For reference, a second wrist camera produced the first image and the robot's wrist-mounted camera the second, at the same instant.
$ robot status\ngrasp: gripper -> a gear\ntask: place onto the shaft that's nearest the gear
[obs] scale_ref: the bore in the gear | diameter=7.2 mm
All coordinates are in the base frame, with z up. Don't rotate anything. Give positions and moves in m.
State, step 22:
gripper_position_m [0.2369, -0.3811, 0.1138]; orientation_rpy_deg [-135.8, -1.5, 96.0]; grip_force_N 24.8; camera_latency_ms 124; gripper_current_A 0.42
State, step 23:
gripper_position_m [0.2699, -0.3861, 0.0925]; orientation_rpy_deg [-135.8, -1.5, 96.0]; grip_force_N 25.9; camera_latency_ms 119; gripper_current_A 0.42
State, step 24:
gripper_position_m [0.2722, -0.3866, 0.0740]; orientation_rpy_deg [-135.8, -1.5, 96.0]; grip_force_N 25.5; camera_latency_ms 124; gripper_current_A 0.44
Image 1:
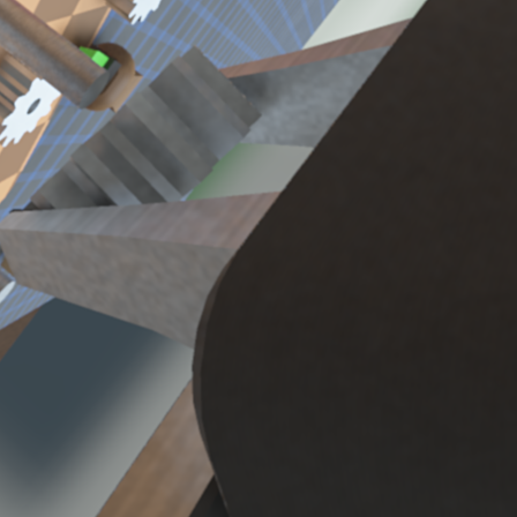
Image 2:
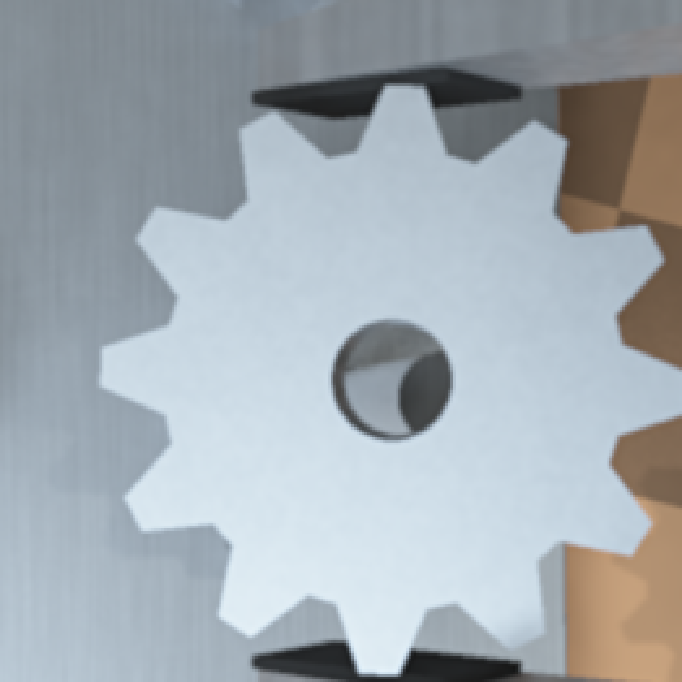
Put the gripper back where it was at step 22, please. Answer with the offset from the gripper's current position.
[-0.0353, 0.0055, 0.0398]
